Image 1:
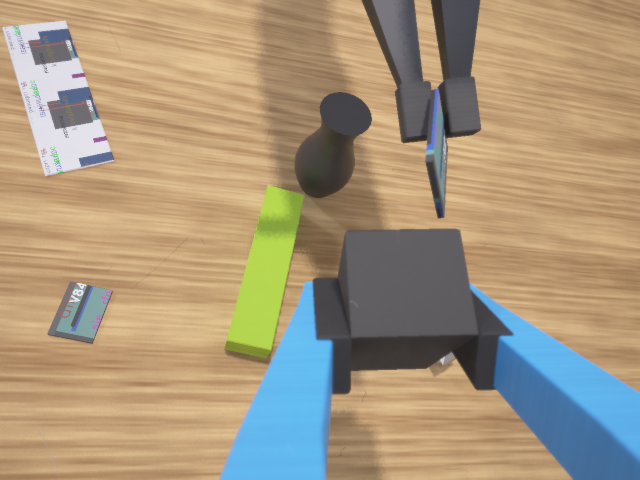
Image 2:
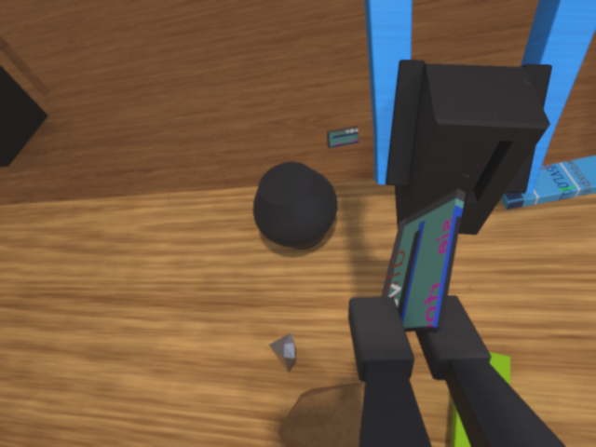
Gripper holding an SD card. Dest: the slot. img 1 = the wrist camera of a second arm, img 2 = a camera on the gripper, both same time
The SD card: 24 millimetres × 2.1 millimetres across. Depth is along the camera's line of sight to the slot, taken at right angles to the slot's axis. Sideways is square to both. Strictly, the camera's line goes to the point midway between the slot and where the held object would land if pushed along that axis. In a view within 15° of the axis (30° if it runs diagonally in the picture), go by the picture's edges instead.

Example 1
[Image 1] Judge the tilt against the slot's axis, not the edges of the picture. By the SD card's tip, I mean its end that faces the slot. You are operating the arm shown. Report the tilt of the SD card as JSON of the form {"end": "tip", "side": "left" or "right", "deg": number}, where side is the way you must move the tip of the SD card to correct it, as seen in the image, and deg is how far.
{"end": "tip", "side": "right", "deg": 10}
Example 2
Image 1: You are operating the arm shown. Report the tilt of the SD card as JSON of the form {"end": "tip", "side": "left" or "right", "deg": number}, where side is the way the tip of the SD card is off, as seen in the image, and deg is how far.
{"end": "tip", "side": "left", "deg": 10}
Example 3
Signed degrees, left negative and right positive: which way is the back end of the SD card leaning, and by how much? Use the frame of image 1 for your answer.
+10°
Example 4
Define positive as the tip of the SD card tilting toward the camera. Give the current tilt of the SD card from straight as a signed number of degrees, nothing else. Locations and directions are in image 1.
14
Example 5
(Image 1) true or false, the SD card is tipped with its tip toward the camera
true
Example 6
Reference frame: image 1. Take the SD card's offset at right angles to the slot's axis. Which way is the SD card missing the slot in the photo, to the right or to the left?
It's missing it to the right.
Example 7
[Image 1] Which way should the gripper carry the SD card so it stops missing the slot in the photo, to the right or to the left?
It should carry it to the left.
